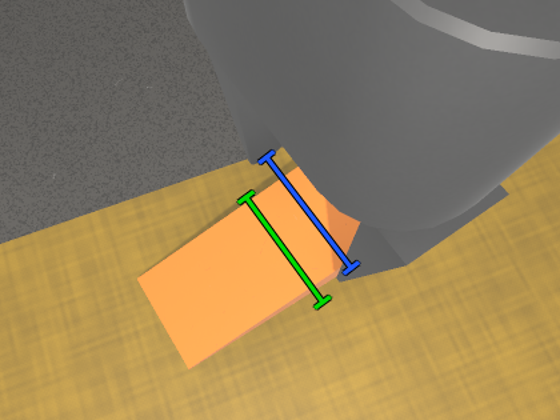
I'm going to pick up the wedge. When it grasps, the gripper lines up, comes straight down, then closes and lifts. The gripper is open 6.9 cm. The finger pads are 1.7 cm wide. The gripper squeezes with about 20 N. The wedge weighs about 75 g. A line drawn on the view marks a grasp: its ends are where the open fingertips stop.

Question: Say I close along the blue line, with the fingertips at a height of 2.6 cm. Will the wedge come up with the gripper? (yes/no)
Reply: no
